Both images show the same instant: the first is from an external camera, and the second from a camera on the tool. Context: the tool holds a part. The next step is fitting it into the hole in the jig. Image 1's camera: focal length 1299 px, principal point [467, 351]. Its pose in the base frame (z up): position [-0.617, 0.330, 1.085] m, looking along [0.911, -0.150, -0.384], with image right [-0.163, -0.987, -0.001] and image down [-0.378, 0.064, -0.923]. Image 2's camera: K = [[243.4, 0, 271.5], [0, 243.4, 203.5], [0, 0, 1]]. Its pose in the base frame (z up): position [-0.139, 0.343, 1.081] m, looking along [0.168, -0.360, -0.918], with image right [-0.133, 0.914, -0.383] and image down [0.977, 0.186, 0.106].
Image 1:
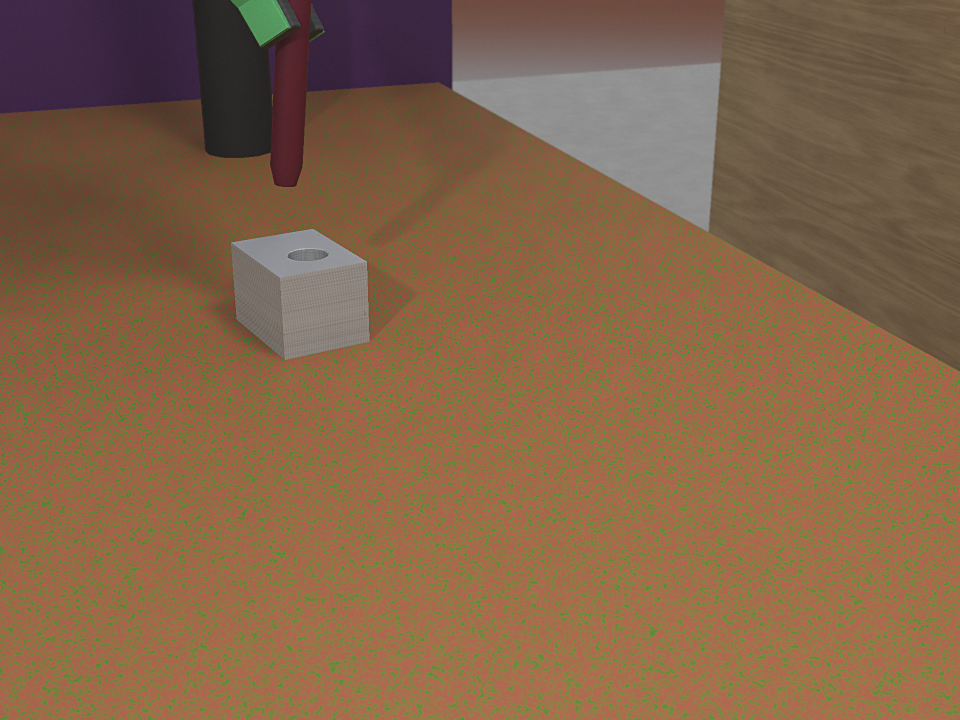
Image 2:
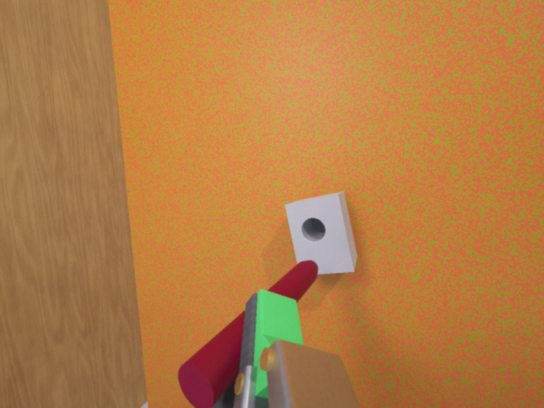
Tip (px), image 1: [285, 184]
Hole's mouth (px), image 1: [307, 254]
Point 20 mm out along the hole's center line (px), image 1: [305, 208]
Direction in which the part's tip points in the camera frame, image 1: [-0.09, 0.94, 0.33]
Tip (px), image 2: [310, 267]
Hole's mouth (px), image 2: [313, 230]
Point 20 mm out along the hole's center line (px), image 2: [305, 236]
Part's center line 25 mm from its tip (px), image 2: [294, 284]
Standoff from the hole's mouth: 25.9 mm
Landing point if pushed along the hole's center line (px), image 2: [319, 254]
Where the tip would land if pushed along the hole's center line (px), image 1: [288, 243]

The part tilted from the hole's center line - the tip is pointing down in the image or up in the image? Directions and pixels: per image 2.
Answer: Up

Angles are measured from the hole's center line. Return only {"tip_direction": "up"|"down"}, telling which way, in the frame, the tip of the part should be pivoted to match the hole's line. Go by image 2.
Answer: {"tip_direction": "down"}

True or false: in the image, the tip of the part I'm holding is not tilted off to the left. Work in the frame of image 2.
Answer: True

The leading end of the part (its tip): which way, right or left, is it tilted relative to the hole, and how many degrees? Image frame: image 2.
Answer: Right, 6°

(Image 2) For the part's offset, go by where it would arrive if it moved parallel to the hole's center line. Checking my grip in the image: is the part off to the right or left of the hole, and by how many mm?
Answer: Right, 4.9 mm

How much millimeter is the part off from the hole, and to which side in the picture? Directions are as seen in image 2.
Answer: 4.9 mm to the right

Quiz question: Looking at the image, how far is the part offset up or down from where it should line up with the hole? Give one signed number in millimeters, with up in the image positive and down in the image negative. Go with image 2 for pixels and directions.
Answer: -17.2 mm

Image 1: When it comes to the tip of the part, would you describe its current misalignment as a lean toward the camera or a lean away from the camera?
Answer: Toward

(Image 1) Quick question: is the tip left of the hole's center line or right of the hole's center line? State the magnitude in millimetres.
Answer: Left, 7.8 mm

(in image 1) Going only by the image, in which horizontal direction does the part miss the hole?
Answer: Leftward

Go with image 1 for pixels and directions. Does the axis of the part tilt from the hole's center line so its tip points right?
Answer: No

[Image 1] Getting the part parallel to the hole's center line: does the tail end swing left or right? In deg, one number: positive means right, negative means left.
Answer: -6
